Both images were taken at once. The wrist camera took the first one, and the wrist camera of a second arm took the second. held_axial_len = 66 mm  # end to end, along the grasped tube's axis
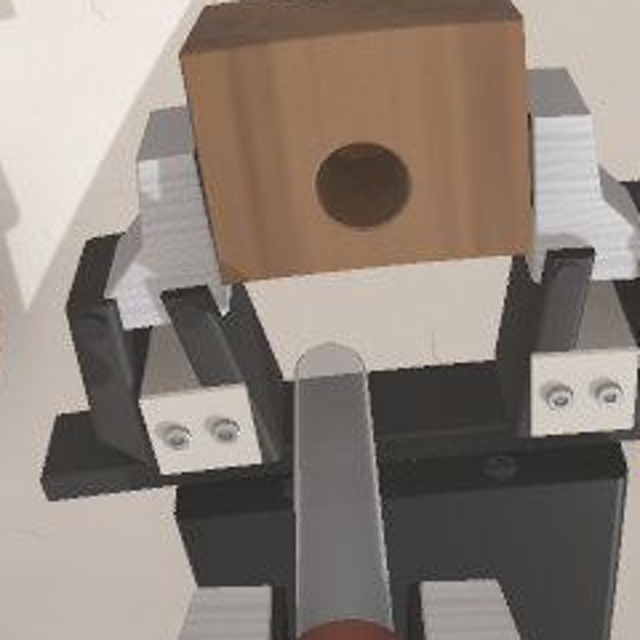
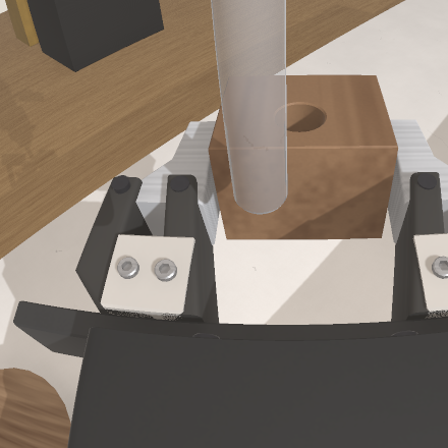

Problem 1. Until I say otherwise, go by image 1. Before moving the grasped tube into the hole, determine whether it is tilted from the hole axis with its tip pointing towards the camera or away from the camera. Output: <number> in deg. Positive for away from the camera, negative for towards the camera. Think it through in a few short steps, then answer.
If it were straight, the grasped tube would be seen about 30° from end-on
It's seen about 32° from end-on
Its back end leans 32 - 30 = 2° away from the camera, so its tip points towards the camera
Answer: -2

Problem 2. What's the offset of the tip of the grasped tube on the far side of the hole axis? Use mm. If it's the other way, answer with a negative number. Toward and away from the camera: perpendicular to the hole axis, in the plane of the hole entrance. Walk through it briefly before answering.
Image 1: tip at (330, 370), hole at (362, 186)
Image 2: tip at (260, 195), hole at (299, 116)
Let g be the gap along the axis, d the offset away from image 1's camera, and s the offset to the right in image 1
s ≈ -5.2 mm
In image 1 it looks 26.4 mm out along the axis: 0.35 g + 0.93 d + 0.05 s = 26.4
In image 2 it looks -15.3 mm out along the axis: 0.83 g - 0.56 d - 0.05 s = -15.3
Solving: g = 0.5 mm, d = 28.5 mm
Answer: 28.5

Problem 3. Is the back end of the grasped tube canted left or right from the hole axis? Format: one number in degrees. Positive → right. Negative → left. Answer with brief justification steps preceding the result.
Tip at (330, 370)
50 mm back along its center line: (344, 610)
If it were straight, that would be at (332, 602)
The difference has a component of 11.3 px right
At about 9.05 px/mm, that's 11.3 / 9.05 = 1.2 mm
Its back end leans asin(1.2 / 50) = 1° that way, so its tip points left
Answer: 1

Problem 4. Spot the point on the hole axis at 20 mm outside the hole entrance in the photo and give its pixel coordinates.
(366, 246)

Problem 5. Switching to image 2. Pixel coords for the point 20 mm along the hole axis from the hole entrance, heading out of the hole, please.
(298, 41)

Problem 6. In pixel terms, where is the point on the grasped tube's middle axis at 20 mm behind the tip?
(254, 111)

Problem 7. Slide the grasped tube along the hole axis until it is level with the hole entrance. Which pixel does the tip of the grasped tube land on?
(261, 197)

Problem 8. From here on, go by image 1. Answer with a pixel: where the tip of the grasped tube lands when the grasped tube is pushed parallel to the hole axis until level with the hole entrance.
(330, 369)
